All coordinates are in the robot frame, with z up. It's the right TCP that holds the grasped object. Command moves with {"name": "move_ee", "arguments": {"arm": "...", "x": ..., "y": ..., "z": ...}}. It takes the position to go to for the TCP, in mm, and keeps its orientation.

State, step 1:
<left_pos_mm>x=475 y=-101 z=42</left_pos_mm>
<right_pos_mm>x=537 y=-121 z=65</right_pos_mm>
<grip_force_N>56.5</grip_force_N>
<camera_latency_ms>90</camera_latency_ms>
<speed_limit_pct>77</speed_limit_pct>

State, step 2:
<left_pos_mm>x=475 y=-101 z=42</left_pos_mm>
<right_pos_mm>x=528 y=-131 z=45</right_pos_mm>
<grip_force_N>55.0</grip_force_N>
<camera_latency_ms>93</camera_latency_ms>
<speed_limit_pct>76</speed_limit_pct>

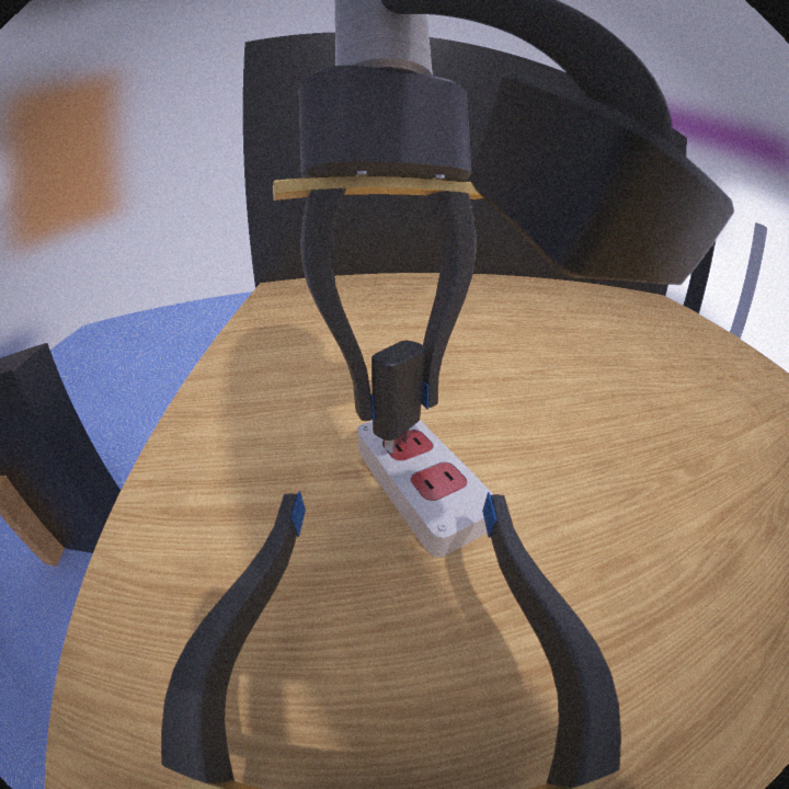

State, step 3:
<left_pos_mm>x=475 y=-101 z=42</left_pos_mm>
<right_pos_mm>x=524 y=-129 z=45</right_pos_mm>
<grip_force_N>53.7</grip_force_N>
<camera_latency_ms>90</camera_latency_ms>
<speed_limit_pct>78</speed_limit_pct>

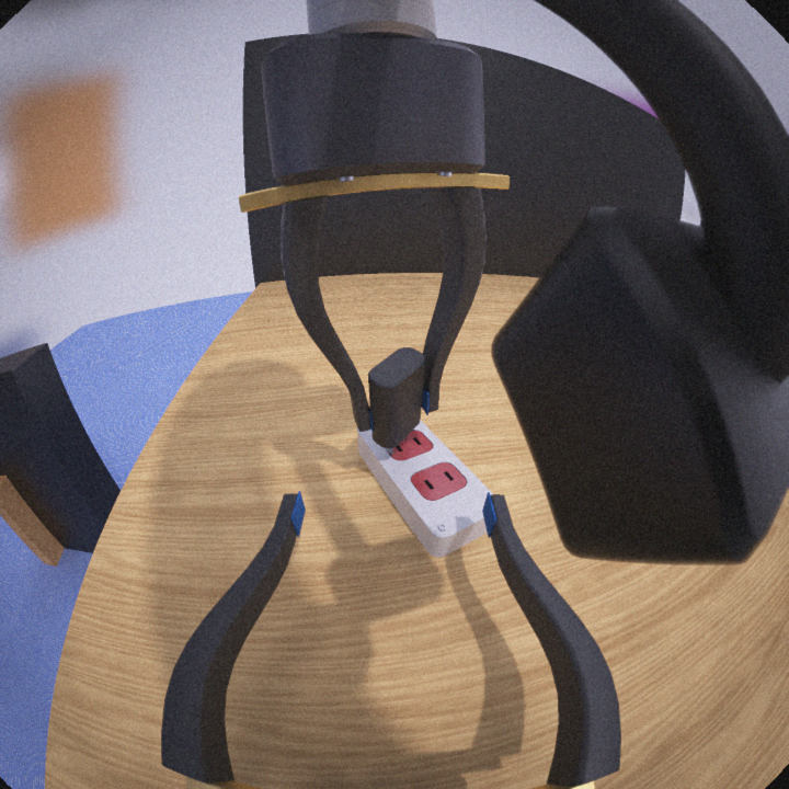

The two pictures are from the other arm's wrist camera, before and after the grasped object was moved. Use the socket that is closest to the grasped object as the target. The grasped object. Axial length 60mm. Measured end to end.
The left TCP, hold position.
{"name": "move_ee", "arguments": {"arm": "left", "x": 475, "y": -101, "z": 42}}
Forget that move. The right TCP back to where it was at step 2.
{"name": "move_ee", "arguments": {"arm": "right", "x": 528, "y": -131, "z": 45}}
